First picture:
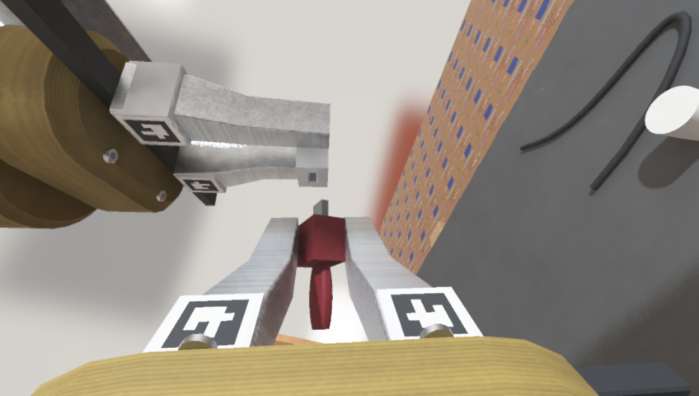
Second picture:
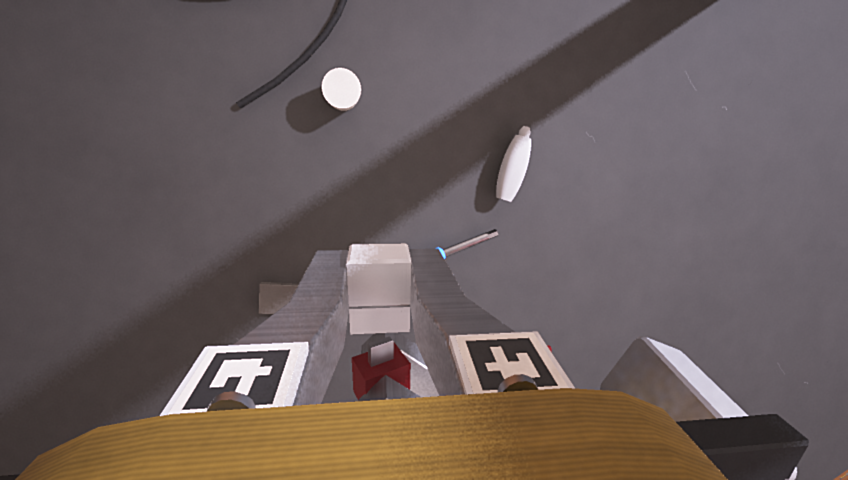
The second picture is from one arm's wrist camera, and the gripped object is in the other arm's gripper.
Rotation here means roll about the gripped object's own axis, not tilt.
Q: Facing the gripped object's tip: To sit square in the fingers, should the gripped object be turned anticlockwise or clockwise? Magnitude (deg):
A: 24.1 deg clockwise
